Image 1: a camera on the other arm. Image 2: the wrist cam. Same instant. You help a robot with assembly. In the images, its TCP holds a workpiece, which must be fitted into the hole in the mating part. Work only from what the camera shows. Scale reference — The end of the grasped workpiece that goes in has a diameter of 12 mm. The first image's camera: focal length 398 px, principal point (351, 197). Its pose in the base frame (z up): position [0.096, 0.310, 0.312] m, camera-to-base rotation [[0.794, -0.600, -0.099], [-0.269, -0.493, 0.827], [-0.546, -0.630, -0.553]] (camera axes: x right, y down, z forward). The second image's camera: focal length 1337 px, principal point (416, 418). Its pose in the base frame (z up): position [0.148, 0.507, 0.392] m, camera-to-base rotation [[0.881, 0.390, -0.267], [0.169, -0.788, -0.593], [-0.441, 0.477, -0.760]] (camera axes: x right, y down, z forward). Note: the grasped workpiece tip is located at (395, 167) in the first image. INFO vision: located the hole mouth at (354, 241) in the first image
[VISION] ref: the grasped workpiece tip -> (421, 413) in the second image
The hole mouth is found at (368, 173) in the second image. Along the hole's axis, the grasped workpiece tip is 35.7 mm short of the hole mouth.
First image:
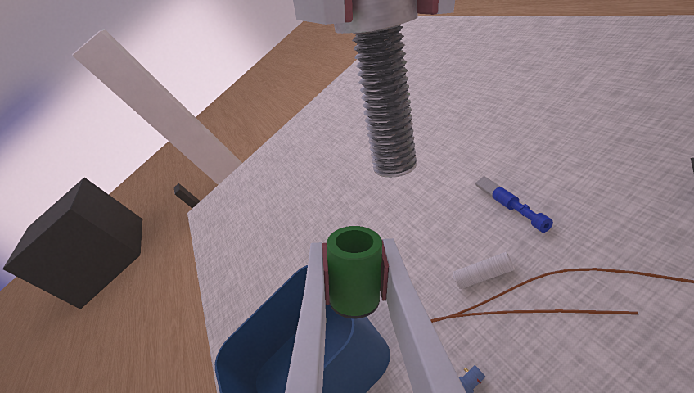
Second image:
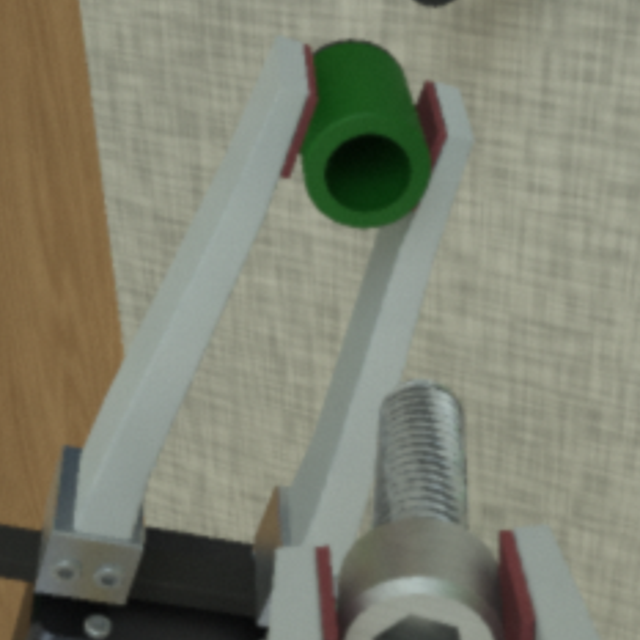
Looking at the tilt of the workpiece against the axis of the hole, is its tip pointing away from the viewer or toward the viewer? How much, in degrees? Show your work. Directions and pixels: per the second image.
If it were straight, the workpiece would be seen about 39° from end-on
It's seen about 33° from end-on
Its back end leans 39 - 33 = 6° toward the viewer, so its tip points away from the viewer
Final answer: Away, 6°

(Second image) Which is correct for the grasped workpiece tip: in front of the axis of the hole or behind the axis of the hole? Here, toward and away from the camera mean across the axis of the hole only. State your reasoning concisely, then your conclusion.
The second image: tip at (421, 413), hole at (368, 173)
The first image: tip at (395, 167), hole at (354, 241)
Let g be the gap along the axis, d the offset away from the second image's camera, and s the offset to the right in the second image
s ≈ 0.0 mm
In the second image it looks 33.2 mm out along the axis: 0.48 g + 0.88 d = 33.2
In the first image it looks 19.5 mm out along the axis: 0.8 g - 0.49 d + 0.35 s = 19.5
Solving: g = 35.6 mm, d = 18.3 mm
Final answer: Behind

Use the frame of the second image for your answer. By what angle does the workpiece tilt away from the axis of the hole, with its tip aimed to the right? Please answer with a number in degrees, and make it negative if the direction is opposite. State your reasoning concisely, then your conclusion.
Tip at (421, 413)
30 mm back along its center line: (420, 549)
If it were straight, that would be at (456, 566)
The difference has a component of 31.1 px to the left
At about 8.39 px/mm, that's 31.1 / 8.39 = 3.7 mm
Its back end leans asin(3.7 / 30) = 7° that way, so its tip points to the right
Final answer: +7
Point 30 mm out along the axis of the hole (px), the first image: (354, 162)
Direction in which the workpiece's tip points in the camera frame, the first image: [0.17, 0.86, 0.48]
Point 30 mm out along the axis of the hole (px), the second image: (392, 280)
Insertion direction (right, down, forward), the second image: [-0.13, -0.61, 0.78]
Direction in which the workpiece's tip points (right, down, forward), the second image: [0.01, -0.54, 0.84]
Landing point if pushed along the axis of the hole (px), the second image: (390, 275)
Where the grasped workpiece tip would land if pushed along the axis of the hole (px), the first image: (388, 270)

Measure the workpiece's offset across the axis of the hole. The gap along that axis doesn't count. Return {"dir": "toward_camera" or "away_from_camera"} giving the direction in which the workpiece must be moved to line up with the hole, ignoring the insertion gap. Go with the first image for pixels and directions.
{"dir": "away_from_camera"}
